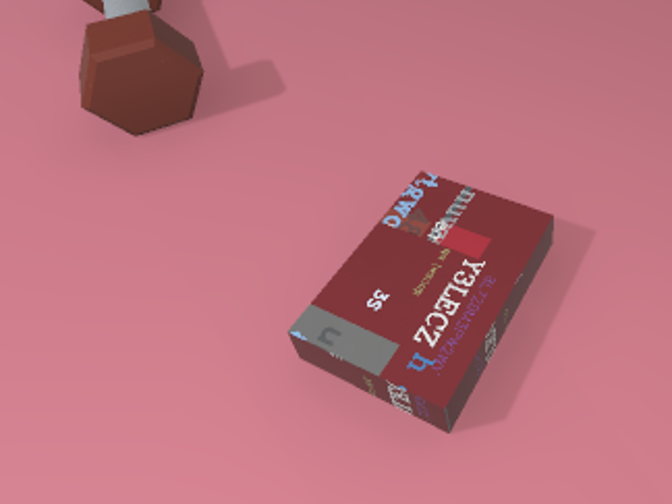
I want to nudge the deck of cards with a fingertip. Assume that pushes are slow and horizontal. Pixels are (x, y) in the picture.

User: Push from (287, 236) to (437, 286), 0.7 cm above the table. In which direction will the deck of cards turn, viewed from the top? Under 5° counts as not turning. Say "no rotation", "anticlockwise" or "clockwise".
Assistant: no rotation
